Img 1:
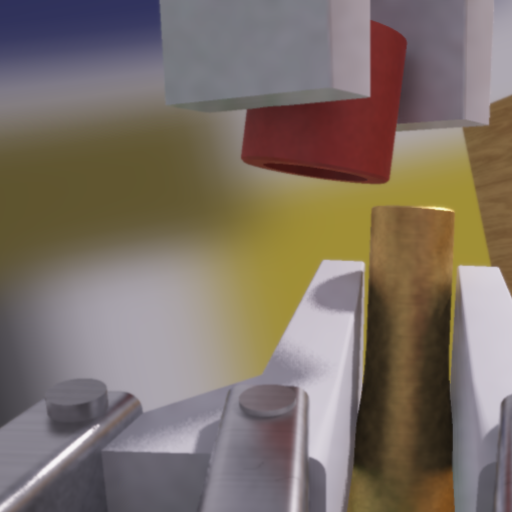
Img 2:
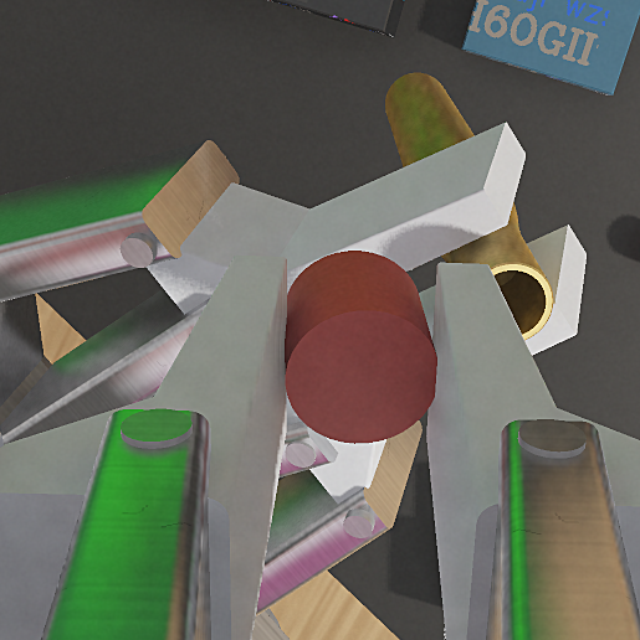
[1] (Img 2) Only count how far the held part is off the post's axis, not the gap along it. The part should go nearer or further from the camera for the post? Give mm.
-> Further, 5.4 mm.

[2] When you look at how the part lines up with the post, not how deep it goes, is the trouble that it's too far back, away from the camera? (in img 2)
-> No

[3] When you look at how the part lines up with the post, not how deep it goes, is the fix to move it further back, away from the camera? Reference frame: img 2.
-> Yes

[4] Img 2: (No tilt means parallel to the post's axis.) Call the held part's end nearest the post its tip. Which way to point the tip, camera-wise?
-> Away from the camera.

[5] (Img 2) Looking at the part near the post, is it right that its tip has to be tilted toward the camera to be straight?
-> No

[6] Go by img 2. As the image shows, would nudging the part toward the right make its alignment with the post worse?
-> No

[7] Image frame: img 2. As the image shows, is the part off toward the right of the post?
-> No
